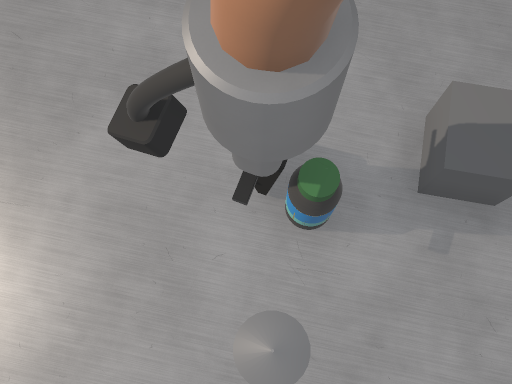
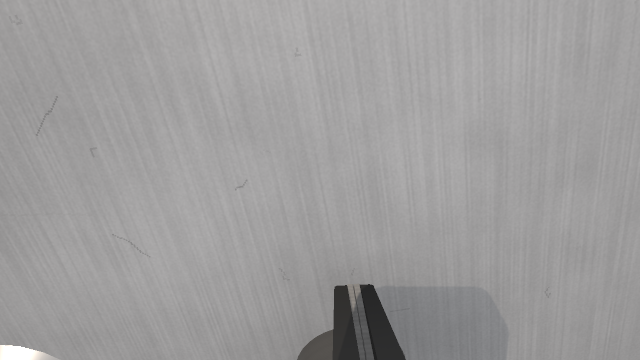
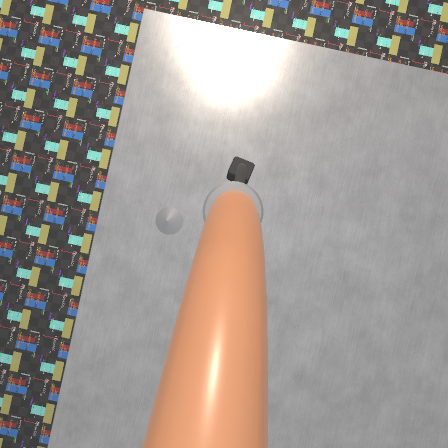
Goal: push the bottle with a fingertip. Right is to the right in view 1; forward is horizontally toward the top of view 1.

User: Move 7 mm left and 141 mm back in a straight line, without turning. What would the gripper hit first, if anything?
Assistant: The solid steel cone
